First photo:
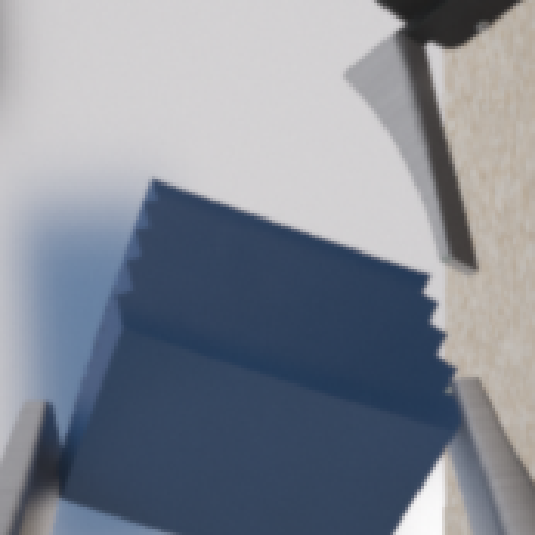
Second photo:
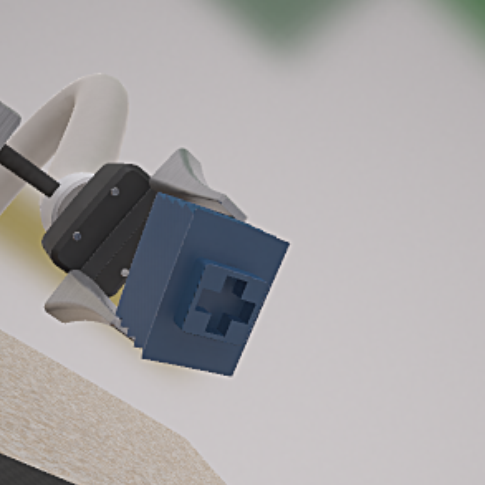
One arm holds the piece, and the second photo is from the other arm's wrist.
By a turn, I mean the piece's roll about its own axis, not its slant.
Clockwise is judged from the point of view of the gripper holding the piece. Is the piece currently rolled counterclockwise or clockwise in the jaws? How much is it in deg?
clockwise, 23.5 degrees

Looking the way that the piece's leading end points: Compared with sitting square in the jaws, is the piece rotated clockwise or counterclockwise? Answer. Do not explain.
clockwise
